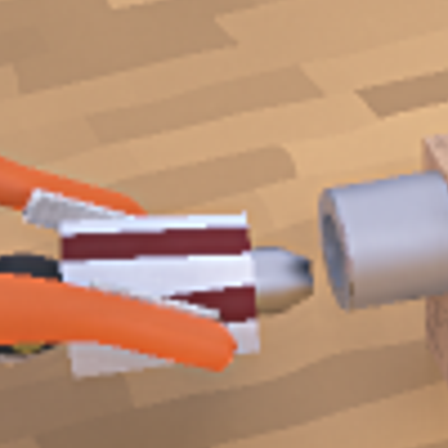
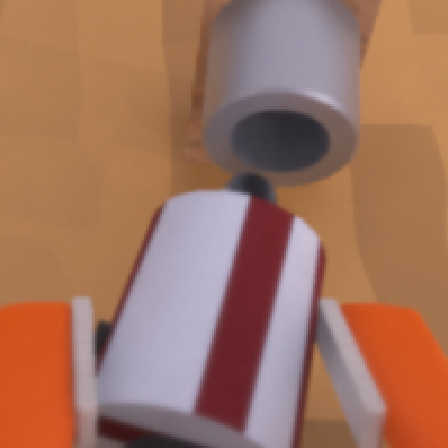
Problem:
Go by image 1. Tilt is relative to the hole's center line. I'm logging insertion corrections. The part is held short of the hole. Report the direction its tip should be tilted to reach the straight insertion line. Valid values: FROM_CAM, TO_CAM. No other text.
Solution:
FROM_CAM
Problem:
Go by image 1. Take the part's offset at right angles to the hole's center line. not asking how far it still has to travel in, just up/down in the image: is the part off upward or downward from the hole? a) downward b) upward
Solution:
a
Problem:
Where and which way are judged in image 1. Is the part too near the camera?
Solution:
No
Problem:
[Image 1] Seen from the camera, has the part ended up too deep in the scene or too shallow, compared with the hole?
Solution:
Too deep
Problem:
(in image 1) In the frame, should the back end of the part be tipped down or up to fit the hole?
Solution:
down
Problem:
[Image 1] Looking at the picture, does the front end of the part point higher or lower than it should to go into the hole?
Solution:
lower
